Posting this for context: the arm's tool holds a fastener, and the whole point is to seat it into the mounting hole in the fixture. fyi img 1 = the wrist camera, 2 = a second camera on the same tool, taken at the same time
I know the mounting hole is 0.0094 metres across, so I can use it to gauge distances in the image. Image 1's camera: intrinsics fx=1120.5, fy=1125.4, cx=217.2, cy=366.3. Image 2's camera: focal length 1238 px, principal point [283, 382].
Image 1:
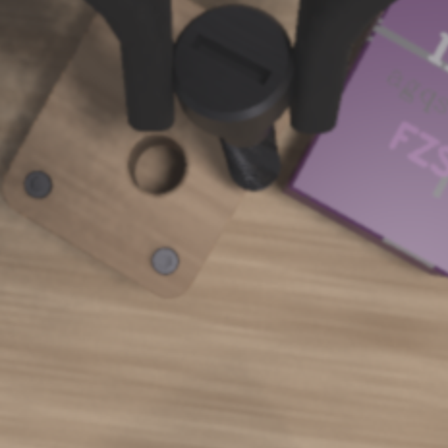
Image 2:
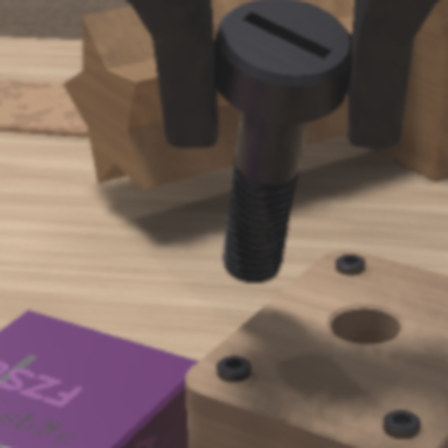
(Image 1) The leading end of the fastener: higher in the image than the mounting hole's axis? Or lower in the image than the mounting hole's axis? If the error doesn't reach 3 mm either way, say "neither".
neither
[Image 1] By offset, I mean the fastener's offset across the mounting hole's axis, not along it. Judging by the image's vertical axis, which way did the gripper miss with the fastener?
Down
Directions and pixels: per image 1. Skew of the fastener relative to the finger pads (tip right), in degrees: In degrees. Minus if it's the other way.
7
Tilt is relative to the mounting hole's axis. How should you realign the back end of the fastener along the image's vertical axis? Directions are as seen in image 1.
Tilt it down
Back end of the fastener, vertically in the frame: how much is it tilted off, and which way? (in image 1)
17°, up
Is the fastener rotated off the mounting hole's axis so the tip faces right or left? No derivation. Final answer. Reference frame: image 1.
Right
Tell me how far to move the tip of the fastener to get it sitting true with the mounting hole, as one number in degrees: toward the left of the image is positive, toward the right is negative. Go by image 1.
7°
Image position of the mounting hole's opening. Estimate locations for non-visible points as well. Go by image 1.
[157, 164]
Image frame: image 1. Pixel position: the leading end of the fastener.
[254, 167]
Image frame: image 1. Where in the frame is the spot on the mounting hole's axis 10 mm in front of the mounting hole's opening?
[154, 159]
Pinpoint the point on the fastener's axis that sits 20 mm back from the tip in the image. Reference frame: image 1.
[242, 112]
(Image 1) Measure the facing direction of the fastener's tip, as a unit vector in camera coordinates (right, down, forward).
[0.11, 0.19, 0.97]
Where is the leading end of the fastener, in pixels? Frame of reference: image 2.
[251, 263]
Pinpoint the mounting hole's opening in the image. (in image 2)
[365, 323]
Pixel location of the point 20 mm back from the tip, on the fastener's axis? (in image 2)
[270, 145]
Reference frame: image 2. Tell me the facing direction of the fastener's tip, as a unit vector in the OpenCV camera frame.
[-0.13, 0.62, 0.78]
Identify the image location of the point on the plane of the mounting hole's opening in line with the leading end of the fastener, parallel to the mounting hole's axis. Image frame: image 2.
[252, 319]
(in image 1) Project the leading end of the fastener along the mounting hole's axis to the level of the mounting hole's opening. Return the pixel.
[252, 171]
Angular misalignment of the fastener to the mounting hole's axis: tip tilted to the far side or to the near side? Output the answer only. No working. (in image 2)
Far side
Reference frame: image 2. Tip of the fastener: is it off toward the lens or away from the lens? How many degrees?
Away from the lens, 17°
